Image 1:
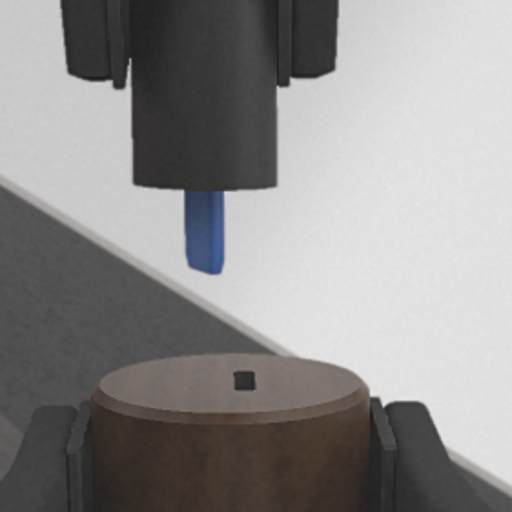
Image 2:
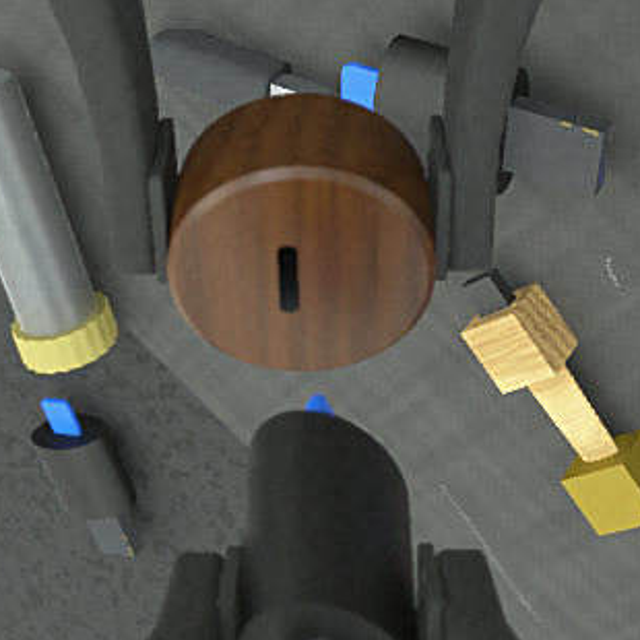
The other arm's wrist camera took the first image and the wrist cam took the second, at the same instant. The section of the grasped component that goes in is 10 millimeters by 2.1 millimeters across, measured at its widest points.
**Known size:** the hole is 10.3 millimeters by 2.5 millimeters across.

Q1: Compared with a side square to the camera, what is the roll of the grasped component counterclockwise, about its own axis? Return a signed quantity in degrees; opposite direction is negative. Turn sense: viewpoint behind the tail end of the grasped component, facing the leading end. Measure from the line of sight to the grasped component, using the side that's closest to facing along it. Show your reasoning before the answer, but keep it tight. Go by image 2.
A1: Across its leading end, its midline runs from (322, 419) to (335, 415)
Square to the camera, that would run from (321, 417) to (336, 416)
So it's rolled about 22° counterclockwise
Final answer: 22
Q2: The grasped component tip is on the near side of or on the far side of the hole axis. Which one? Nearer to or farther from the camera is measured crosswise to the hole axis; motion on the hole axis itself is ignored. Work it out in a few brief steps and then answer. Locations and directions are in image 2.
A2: Image 2: leading end at (329, 417), hole at (288, 279)
Image 1: leading end at (204, 270), hole at (244, 380)
Let g be the gap along the axis, d the offset away from image 2's camera, and s the offset to the right in image 2
s ≈ 4.9 mm
In image 2 it looks 16.0 mm out along the axis: 0.65 g + 0.76 d - 0.02 s = 16.0
In image 1 it looks 13.5 mm out along the axis: 0.97 g + 0.22 d = 13.5
Solving: g = 11.3 mm, d = 11.5 mm
Final answer: far side
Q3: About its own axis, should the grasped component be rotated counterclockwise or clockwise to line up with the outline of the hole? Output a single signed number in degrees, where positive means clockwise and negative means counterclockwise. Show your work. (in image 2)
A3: Across its leading end, its midline runs from (322, 419) to (335, 415)
Matched to the hole, that would run from (321, 417) to (336, 416)
So it's rolled about 22° counterclockwise
Final answer: 22
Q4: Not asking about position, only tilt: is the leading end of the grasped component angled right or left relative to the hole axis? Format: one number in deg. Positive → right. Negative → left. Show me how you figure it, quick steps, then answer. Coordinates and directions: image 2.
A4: Leading end at (329, 417)
20 mm back along its center line: (330, 553)
If it were straight, that would be at (330, 553)
The difference has a component of 0.0 px left
At about 9.39 px/mm, that's 0.0 / 9.39 = 0.0 mm
Its tail end leans asin(0.0 / 20) = 0° that way
Final answer: 0
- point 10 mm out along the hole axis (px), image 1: (243, 294)
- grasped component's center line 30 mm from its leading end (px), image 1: (201, 26)
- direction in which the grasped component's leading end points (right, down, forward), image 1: [0.01, 1.00, 0.07]
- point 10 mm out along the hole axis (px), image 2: (286, 337)
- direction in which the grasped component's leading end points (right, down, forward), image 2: [-0.02, -0.66, 0.75]
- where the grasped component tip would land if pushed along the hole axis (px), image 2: (328, 351)
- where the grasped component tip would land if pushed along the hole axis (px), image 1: (205, 359)
